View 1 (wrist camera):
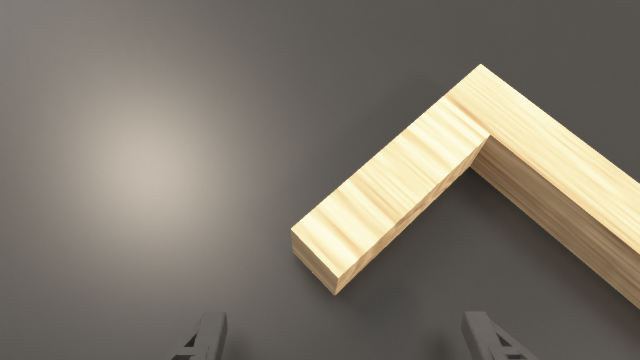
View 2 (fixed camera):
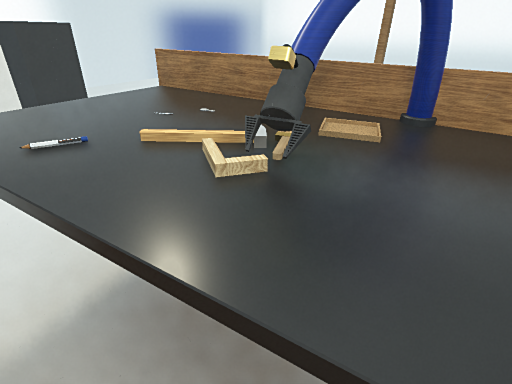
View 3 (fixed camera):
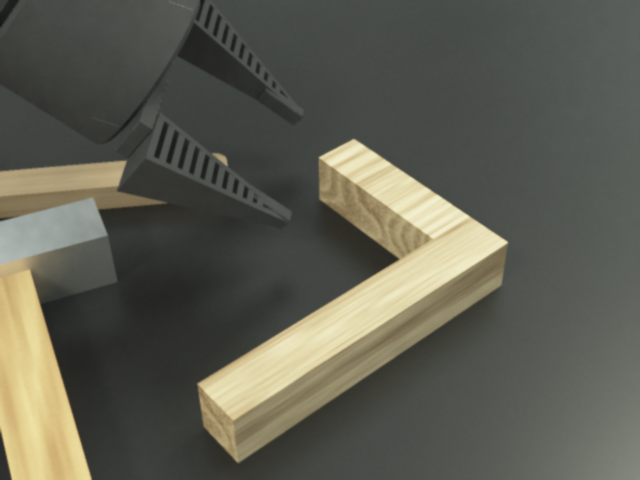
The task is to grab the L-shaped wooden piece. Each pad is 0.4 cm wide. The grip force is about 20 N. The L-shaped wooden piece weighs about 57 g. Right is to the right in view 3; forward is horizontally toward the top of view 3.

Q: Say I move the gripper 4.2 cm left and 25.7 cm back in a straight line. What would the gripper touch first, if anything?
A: The L-shaped wooden piece
